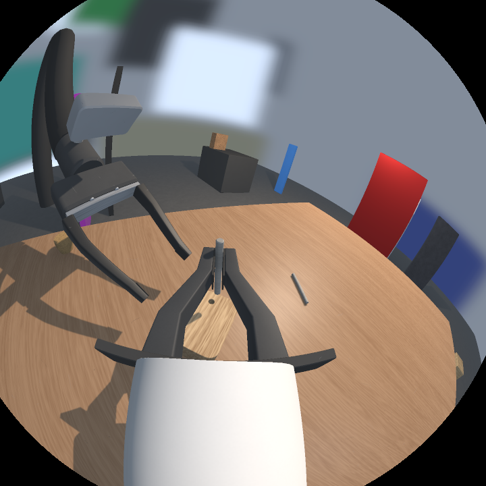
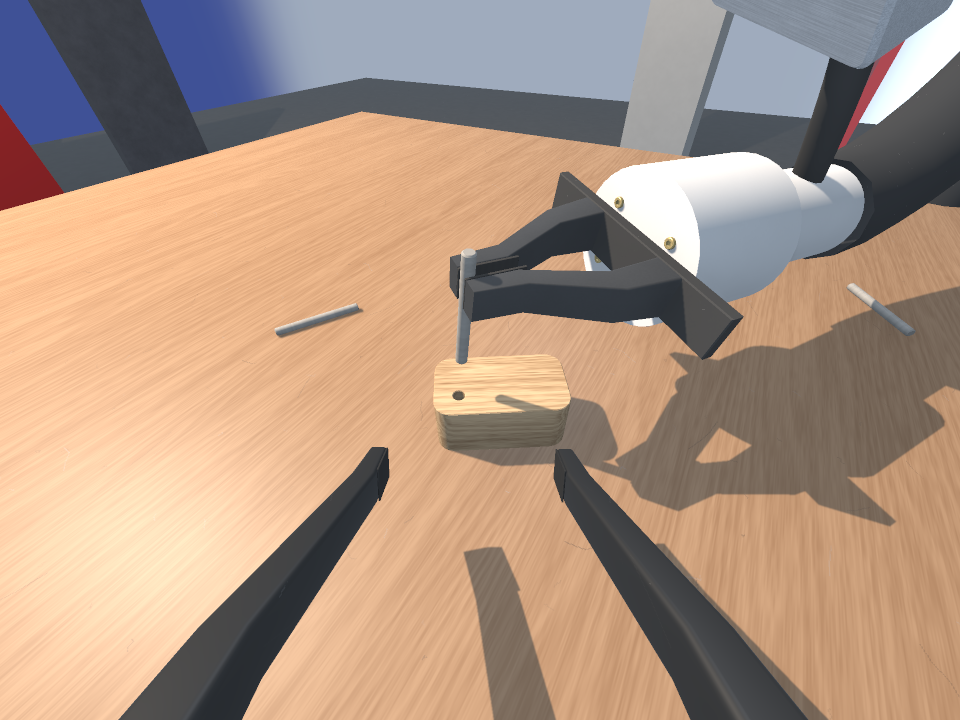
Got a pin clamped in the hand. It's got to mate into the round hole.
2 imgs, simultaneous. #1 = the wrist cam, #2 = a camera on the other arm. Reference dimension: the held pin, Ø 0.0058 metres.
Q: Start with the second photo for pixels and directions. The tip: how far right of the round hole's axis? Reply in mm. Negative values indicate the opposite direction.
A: +2

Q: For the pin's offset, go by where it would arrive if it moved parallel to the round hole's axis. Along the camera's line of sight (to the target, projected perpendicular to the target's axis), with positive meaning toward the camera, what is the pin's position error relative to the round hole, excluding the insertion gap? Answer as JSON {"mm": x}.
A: {"mm": -4}

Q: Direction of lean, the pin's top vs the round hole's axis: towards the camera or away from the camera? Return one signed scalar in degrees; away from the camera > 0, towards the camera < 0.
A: -7

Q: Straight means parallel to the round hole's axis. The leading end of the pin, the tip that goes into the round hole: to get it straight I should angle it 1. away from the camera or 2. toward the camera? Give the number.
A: 2

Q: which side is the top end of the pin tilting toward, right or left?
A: right

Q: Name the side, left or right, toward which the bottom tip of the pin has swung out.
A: left

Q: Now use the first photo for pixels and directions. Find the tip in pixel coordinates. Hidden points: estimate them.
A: [217, 292]

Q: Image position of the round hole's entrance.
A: [211, 301]

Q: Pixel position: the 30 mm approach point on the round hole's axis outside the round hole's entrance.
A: [216, 282]

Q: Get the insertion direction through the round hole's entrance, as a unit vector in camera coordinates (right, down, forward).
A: [-0.22, 0.80, 0.55]

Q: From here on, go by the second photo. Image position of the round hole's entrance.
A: [459, 395]

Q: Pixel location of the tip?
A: [461, 360]

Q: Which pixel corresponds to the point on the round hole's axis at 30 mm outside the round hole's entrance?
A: [455, 351]

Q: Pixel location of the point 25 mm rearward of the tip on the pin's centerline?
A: [464, 323]

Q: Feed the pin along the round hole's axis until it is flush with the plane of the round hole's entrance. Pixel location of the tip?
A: [463, 389]

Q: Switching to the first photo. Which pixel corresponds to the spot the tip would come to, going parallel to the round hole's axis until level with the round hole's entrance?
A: [213, 304]

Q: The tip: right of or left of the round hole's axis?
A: Right

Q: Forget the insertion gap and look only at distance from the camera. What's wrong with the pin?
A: Too close to the camera.
